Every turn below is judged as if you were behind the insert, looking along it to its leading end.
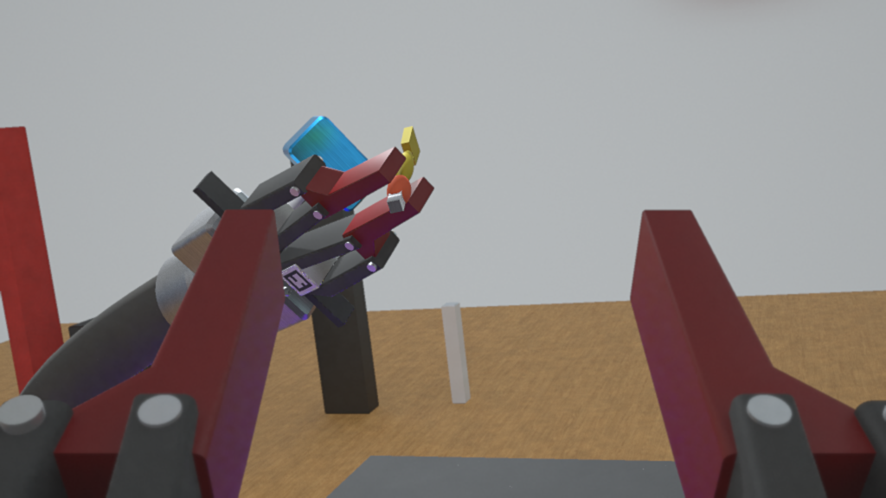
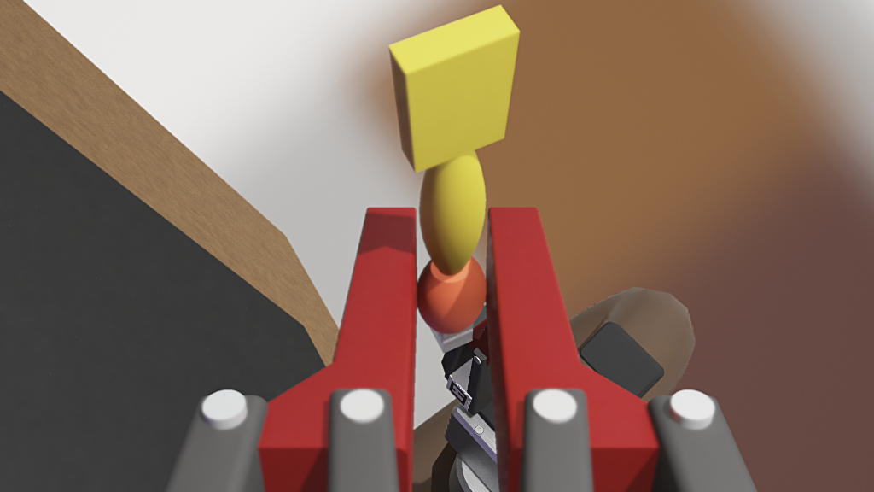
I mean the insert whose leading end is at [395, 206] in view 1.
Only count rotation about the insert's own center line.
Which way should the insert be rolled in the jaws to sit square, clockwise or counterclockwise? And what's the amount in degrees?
25.9° clockwise
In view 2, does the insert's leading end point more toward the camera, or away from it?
Away
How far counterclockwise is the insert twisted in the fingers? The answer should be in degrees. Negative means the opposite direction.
+25.9
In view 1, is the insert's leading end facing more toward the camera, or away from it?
Toward
